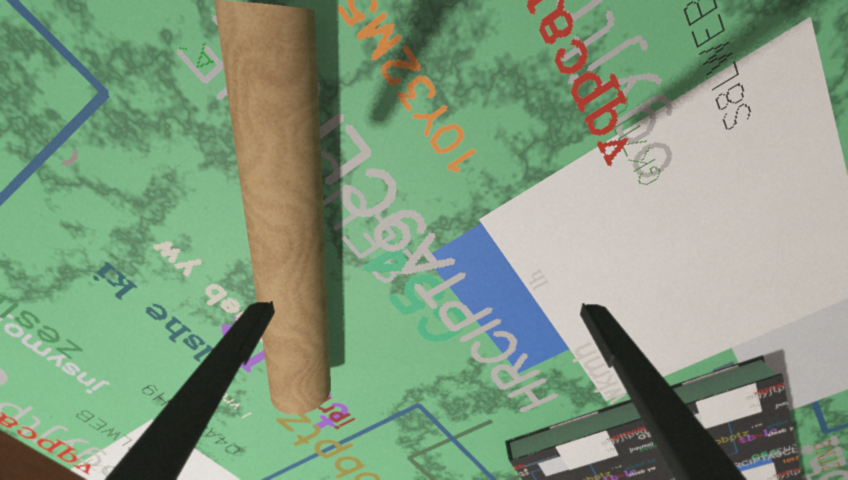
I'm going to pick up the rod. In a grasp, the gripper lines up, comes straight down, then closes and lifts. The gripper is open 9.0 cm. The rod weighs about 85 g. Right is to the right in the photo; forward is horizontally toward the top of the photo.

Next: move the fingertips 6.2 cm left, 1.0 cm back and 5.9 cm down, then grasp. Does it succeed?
Yes
